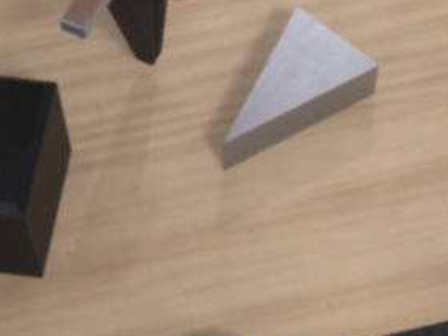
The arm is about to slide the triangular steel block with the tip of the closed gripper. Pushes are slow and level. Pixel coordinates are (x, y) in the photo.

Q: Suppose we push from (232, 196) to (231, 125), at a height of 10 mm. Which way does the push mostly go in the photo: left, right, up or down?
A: up

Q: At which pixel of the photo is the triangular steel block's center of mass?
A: (299, 85)

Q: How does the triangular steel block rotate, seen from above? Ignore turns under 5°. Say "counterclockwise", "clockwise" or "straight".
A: clockwise
